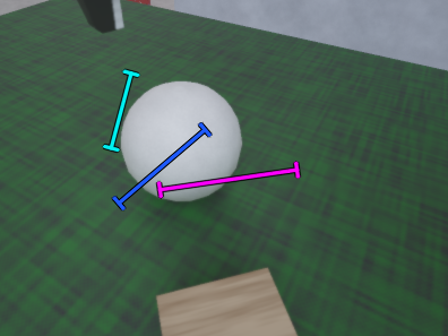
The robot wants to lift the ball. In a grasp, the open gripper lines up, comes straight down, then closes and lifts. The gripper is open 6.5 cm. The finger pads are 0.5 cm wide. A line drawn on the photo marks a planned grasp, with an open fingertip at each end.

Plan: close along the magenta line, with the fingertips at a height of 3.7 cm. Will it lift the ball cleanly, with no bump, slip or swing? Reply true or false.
false
